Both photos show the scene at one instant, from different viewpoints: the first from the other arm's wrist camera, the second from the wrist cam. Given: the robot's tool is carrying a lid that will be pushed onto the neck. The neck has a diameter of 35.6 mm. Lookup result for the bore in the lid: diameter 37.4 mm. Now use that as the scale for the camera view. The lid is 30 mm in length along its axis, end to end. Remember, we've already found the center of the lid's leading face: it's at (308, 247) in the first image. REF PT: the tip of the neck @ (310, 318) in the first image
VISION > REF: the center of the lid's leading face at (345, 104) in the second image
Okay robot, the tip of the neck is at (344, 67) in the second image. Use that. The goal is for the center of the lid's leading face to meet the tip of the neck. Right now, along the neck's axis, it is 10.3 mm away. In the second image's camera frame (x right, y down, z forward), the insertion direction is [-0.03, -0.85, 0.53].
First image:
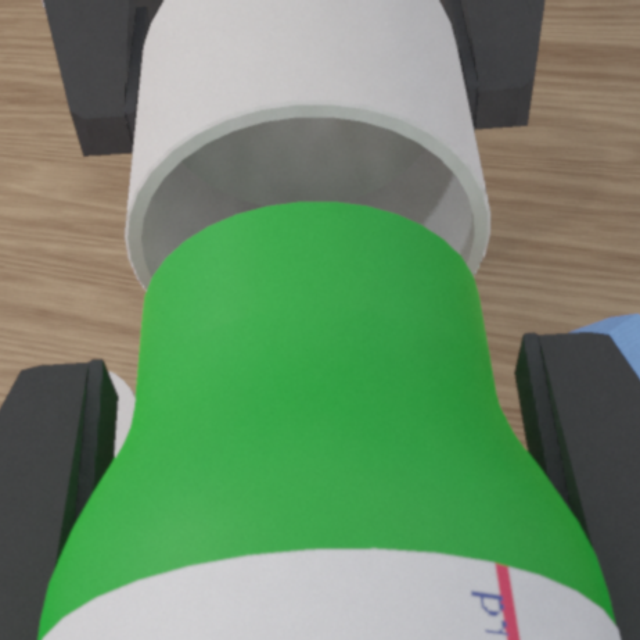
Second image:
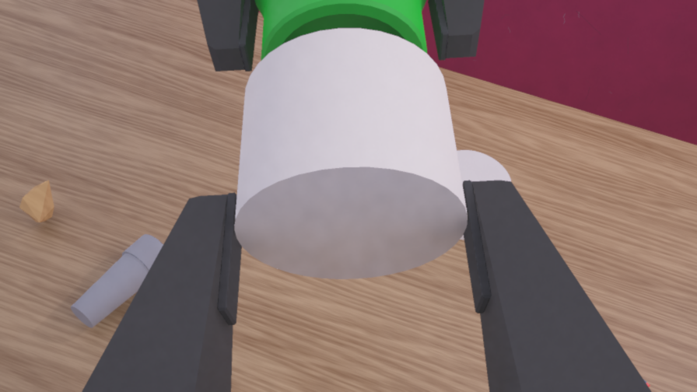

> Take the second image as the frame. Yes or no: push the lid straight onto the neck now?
Yes. It's lined up and straight, so push it straight on.

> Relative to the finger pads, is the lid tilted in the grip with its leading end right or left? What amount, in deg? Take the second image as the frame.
Left, 0.2 deg
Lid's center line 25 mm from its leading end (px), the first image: (301, 105)
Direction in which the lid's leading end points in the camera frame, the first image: [0.03, 0.79, -0.61]
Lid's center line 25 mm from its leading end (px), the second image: (350, 209)
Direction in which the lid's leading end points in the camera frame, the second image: [-0.04, -0.85, 0.53]
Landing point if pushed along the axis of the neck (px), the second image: (344, 67)
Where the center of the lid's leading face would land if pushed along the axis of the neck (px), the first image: (311, 318)
